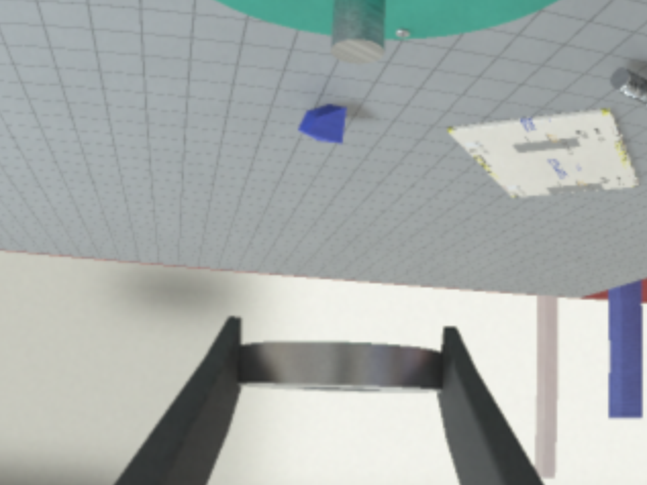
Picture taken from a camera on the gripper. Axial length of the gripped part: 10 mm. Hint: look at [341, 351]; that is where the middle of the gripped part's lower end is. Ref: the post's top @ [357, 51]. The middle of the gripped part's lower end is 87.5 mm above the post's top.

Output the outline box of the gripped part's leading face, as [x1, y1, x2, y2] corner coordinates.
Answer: [239, 340, 443, 359]

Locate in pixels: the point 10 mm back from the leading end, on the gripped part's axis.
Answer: [339, 389]

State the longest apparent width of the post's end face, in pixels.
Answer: 53 px

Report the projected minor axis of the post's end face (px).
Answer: 24 px

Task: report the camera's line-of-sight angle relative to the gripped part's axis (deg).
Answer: 85°

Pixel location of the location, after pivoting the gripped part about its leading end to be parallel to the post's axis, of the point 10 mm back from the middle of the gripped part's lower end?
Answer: [339, 389]

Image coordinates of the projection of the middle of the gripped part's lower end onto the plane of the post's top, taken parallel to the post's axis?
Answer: [354, 48]
